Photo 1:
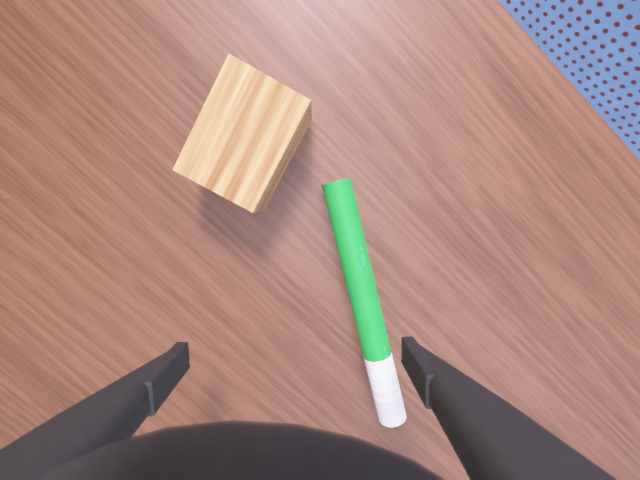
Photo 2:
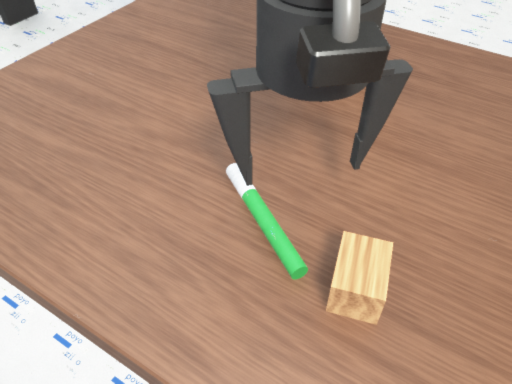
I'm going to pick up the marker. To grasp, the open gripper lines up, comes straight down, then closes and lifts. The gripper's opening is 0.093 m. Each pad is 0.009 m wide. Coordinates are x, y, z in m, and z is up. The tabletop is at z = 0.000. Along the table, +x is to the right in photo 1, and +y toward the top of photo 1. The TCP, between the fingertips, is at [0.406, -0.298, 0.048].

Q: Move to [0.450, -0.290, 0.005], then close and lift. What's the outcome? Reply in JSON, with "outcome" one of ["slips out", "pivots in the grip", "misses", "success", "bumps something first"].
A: {"outcome": "success"}
